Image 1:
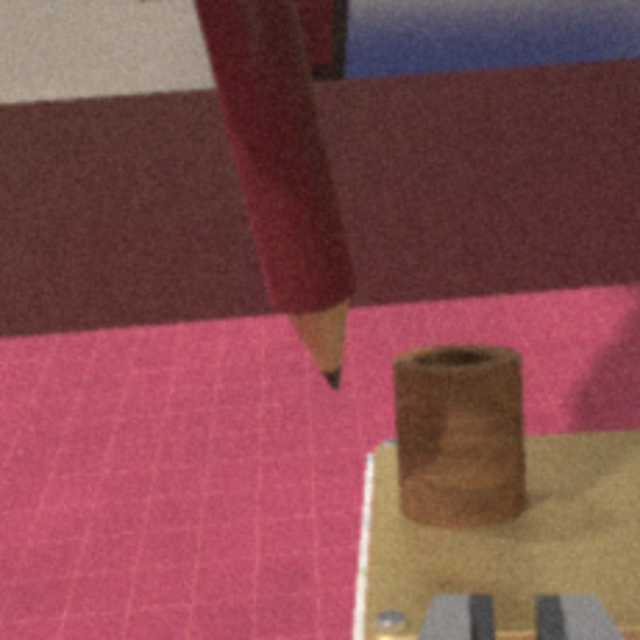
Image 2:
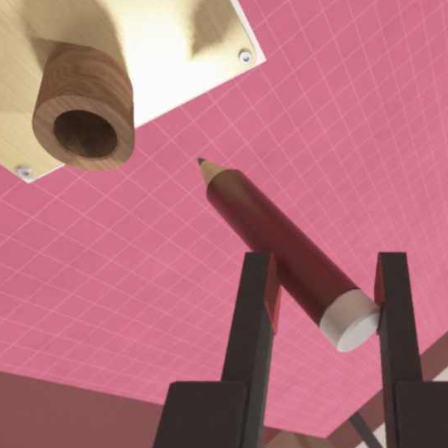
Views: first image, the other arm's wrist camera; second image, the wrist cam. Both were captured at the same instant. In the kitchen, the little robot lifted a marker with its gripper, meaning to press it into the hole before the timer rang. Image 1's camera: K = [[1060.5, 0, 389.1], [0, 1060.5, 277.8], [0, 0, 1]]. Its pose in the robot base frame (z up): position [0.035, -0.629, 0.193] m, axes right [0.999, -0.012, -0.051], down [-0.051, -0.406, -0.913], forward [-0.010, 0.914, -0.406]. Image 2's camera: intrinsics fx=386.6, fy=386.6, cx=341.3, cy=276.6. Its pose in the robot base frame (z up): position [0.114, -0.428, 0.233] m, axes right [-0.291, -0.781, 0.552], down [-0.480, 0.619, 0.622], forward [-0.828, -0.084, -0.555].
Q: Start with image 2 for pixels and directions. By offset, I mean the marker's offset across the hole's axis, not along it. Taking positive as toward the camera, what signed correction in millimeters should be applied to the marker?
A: +5.4 mm

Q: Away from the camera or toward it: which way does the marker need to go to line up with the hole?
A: toward

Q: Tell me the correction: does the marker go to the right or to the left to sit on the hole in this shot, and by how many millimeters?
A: To the left, 39.8 millimeters

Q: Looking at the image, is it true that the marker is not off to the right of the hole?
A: No
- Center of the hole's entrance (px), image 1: [456, 356]
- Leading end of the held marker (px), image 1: [335, 387]
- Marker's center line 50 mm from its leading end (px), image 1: [286, 179]
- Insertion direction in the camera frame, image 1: [0.05, 0.99, 0.13]
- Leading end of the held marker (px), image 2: [199, 159]
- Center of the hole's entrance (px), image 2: [86, 136]
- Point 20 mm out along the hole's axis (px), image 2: [82, 169]
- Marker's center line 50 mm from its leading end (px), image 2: [263, 226]
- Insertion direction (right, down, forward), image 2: [-0.31, -0.77, 0.56]
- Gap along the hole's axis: 0.0005 m
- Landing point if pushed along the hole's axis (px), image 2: [199, 158]
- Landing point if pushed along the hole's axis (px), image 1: [335, 389]

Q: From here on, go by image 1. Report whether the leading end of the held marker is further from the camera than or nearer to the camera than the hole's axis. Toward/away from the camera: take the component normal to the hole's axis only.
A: Nearer

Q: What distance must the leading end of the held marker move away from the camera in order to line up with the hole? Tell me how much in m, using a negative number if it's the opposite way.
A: 0.0284

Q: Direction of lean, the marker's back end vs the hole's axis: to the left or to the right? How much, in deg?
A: Left, 7 deg

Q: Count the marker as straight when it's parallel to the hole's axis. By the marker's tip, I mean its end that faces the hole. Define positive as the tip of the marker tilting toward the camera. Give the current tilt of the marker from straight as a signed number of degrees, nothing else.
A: -20
